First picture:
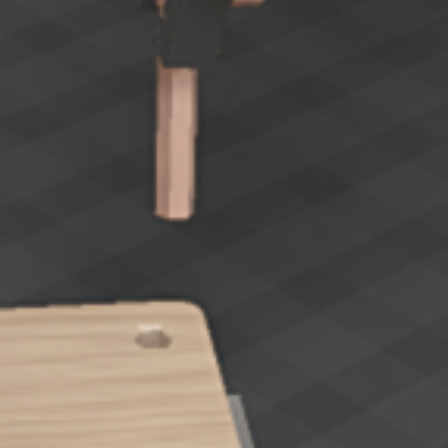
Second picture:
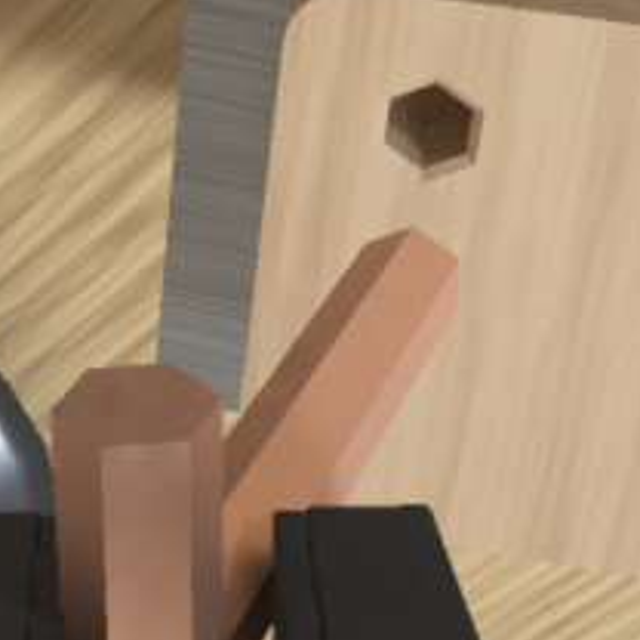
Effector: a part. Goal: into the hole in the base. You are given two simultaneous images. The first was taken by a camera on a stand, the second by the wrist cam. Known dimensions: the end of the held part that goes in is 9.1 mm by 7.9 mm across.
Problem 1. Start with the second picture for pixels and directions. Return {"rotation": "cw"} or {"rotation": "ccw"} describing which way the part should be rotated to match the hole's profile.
{"rotation": "cw"}

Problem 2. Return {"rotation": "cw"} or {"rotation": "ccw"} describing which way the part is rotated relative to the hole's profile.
{"rotation": "ccw"}

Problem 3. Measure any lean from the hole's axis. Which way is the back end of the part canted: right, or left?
It's canted left.

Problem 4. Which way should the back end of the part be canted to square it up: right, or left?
It should be canted right.

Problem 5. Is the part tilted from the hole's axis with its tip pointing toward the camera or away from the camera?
Away

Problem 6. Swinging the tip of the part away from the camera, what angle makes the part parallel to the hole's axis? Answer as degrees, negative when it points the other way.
-2

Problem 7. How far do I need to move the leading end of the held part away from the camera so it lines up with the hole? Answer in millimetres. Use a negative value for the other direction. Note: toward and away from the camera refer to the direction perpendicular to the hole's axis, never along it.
4

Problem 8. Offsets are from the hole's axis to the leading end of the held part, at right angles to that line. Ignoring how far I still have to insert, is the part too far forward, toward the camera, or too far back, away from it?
It's too far forward.
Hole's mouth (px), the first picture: [153, 336]
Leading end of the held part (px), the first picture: [174, 214]
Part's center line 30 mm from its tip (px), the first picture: [177, 92]
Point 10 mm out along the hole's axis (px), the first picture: [154, 302]
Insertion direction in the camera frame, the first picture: [-0.02, 0.82, 0.57]
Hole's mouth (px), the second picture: [427, 130]
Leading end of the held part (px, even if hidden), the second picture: [412, 273]
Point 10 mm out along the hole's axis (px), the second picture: [423, 177]
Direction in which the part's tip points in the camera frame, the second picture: [0.39, -0.46, 0.80]
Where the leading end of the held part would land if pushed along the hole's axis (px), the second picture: [431, 94]
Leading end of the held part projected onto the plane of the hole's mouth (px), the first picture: [168, 335]

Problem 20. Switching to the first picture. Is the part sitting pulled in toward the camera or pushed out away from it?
Pushed out away from the camera, 1 mm.

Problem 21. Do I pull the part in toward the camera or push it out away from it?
Pull it in toward the camera, 1 mm.

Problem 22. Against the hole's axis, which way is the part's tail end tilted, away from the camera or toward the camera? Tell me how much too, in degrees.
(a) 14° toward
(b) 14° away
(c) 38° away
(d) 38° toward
b

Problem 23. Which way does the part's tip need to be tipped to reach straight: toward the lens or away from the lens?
Away from the lens, by 14°.
